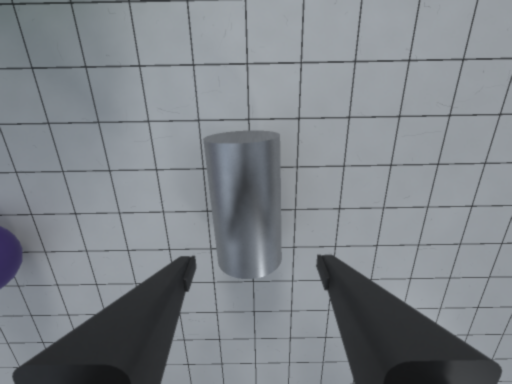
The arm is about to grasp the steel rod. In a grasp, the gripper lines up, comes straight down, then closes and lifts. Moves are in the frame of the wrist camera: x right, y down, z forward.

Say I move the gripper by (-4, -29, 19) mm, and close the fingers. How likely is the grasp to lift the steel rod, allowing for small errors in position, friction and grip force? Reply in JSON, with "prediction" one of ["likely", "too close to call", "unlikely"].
{"prediction": "likely"}
